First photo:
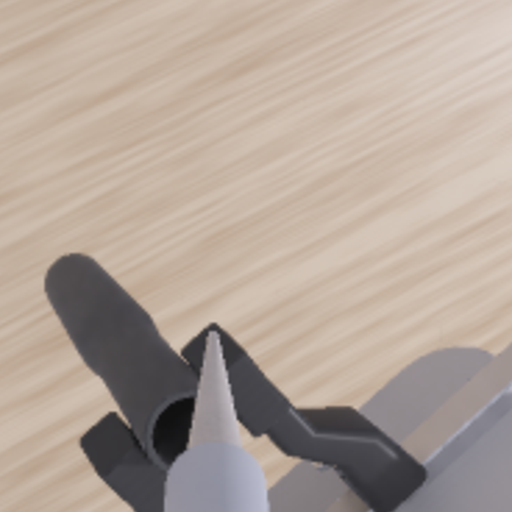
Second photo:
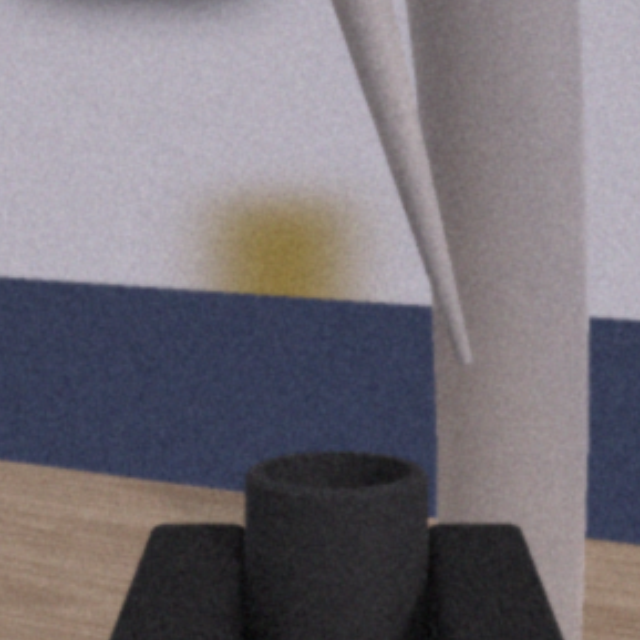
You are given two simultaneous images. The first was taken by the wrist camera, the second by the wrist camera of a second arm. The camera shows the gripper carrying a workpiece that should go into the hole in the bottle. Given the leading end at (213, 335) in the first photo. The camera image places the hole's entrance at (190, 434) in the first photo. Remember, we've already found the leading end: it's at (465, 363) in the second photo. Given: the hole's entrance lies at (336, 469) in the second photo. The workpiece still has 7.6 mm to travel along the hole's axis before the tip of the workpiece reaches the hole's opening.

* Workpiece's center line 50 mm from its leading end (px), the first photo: (215, 483)
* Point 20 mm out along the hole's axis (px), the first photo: (221, 475)
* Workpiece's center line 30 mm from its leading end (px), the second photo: (386, 87)
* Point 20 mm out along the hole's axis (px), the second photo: (336, 235)
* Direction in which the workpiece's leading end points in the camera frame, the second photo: [0.26, 0.96, -0.13]
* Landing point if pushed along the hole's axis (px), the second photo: (466, 439)
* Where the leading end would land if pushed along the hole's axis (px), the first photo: (201, 325)
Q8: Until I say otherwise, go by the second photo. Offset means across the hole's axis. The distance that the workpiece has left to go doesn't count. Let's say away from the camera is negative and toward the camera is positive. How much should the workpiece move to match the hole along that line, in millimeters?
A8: +14.1 mm
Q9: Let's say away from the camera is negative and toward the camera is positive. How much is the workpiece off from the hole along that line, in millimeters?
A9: -14.1 mm
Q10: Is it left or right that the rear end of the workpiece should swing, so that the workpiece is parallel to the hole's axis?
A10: Right
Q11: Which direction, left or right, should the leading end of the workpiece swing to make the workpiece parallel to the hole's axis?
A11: Left
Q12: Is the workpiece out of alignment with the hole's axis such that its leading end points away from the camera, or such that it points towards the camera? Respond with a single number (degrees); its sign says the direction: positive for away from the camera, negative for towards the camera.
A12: -3
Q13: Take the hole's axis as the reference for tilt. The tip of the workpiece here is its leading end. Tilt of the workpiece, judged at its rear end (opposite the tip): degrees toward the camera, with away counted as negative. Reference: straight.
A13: -3°
